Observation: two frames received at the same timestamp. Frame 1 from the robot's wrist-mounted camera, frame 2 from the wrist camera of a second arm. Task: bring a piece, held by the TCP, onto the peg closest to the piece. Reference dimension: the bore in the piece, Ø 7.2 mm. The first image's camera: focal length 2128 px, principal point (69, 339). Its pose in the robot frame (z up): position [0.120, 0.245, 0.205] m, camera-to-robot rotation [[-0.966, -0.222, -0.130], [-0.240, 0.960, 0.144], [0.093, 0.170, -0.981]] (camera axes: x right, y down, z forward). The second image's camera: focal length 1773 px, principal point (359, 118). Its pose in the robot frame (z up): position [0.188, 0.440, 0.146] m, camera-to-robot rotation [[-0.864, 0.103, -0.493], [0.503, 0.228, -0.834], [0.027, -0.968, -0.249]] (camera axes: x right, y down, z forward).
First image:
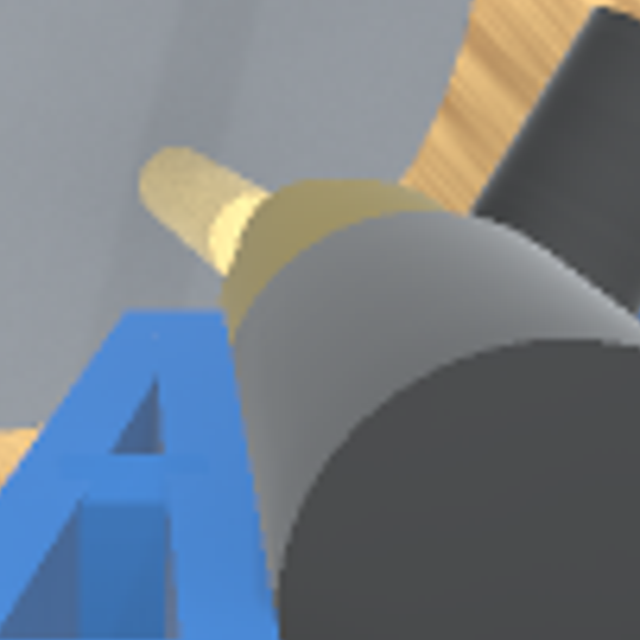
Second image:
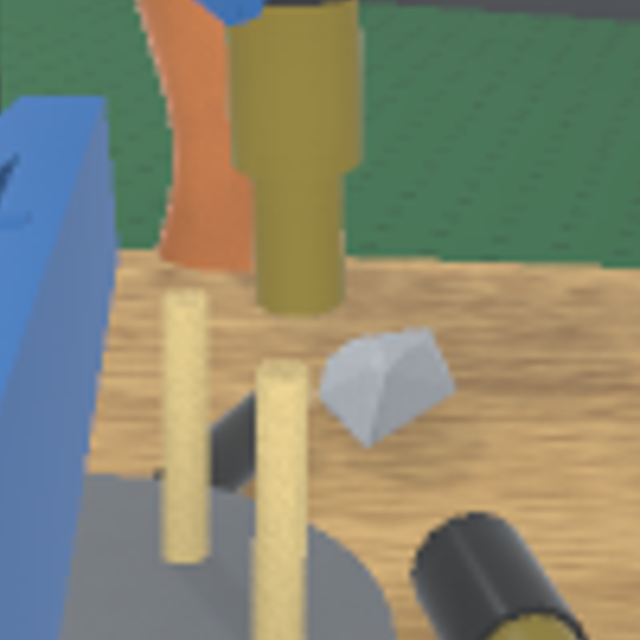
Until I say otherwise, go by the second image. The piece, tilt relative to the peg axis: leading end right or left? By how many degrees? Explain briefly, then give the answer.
Leading end at (300, 298)
30 mm back along its center line: (293, 71)
If it were straight, that would be at (305, 65)
The difference has a component of 11.3 px left
At about 8.3 px/mm, that's 11.3 / 8.3 = 1.4 mm
Its rear end leans asin(1.4 / 30) = 3° that way, so its leading end points right
Final answer: Right, 3°
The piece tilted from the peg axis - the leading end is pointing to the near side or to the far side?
Far side
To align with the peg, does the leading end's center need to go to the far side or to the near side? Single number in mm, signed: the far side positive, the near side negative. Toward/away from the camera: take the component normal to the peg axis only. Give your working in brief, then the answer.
The second image: leading end at (300, 298), peg at (283, 370)
The first image: leading end at (319, 262), peg at (257, 241)
Let g be the gap along the axis, d the offset away from the second image's camera, and s the offset to the right in the second image
s ≈ 2.0 mm
In the second image it looks 8.9 mm out along the axis: 0.92 g + 0.38 d = 8.9
In the first image it looks -1.2 mm across the axis (down is positive): -0.99 d + 0.13 s = -1.2
Solving: g = 9.1 mm, d = 1.5 mm
Final answer: -1.5
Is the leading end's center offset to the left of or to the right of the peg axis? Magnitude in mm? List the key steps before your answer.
Leading end at (300, 298), peg at (283, 370)
Gap along the axis ≈ 9.0 mm
Pushed straight on, it lands at (299, 365)
Its miss has a component of 16.1 px right
Scale that way ≈ 7.92 px/mm
Offset = 16.1 / 7.92 = 2.0 mm
Final answer: Right, 2.0 mm
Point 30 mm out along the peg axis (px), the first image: (354, 309)
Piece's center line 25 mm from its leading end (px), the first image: (372, 342)
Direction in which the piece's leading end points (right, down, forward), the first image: [0.00, -0.20, 0.98]
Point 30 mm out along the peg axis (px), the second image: (287, 140)
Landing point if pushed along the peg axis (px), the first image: (292, 245)
